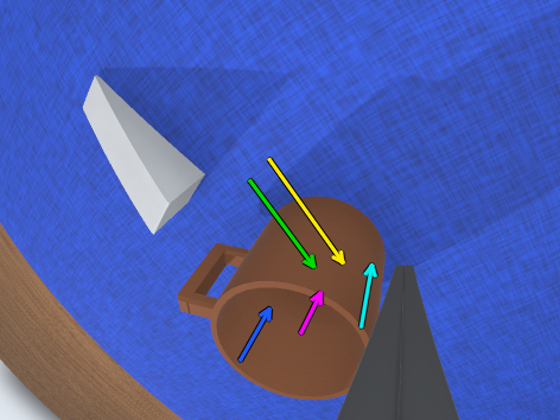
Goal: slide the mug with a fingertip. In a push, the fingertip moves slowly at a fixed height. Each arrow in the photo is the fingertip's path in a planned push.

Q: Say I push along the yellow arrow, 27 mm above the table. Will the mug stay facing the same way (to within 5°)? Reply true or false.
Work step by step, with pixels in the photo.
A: The push goes from [269, 159] to [342, 262].
In the photo, it goes mostly down.
The center of mass is at [301, 285]. Projected to the push's height, it's at [305, 275].
The push's line passes right of the center of mass.
Pushing down, right of the center of mass, turns it clockwise.
Answer: false
